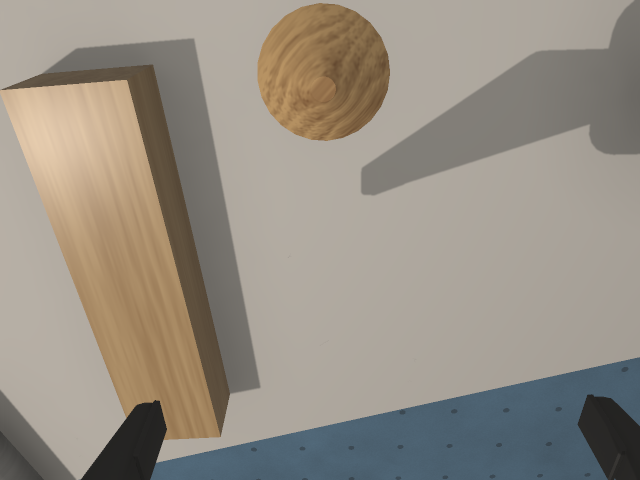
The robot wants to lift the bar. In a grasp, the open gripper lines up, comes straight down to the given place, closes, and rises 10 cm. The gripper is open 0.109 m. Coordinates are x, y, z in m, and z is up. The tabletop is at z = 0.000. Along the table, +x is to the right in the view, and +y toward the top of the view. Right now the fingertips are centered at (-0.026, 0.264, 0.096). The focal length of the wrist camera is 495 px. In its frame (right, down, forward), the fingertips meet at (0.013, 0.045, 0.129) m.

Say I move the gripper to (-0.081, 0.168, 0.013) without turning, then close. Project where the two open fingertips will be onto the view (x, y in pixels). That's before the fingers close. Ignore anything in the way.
(131, 417) and (347, 414)

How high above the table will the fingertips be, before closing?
0.013 m

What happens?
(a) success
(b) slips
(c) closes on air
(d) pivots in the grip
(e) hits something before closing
b

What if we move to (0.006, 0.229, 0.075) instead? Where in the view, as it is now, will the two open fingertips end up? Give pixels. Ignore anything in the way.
(291, 439) and (620, 435)

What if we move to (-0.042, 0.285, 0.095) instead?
(88, 352) and (536, 345)
